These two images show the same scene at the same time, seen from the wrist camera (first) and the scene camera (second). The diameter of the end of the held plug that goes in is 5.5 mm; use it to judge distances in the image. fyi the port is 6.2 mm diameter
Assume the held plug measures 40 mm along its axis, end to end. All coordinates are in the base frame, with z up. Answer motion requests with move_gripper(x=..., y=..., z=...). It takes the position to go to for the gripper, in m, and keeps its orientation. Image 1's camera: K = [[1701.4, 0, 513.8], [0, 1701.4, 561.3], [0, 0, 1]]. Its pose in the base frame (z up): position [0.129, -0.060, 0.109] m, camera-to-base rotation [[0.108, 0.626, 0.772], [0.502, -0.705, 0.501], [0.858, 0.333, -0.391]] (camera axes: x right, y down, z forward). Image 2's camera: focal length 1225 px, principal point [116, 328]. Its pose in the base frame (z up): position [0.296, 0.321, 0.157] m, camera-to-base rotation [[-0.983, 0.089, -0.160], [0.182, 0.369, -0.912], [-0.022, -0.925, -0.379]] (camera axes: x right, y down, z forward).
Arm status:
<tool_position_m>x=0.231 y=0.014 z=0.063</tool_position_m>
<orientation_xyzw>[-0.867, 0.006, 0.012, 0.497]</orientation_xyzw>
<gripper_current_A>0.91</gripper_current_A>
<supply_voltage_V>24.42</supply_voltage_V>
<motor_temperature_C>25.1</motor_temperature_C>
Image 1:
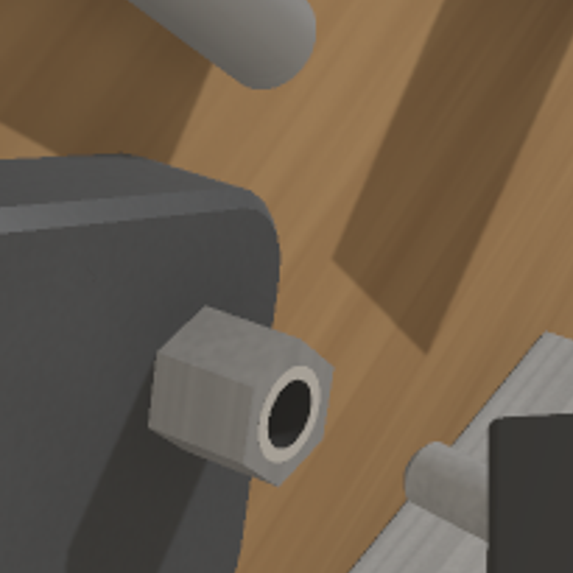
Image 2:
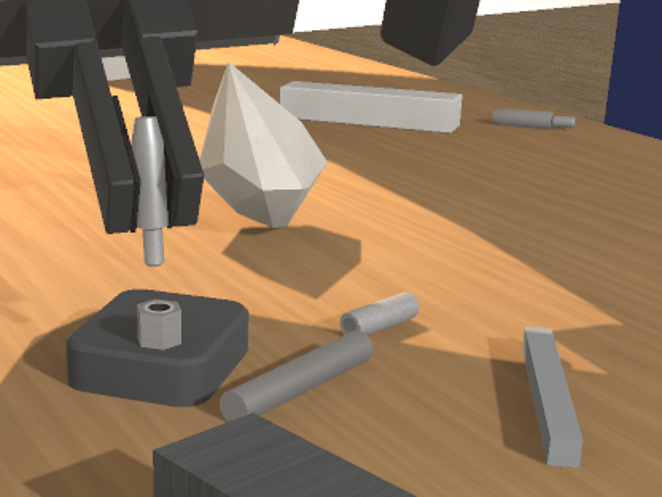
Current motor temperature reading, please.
25.1 C

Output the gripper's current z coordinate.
0.063 m
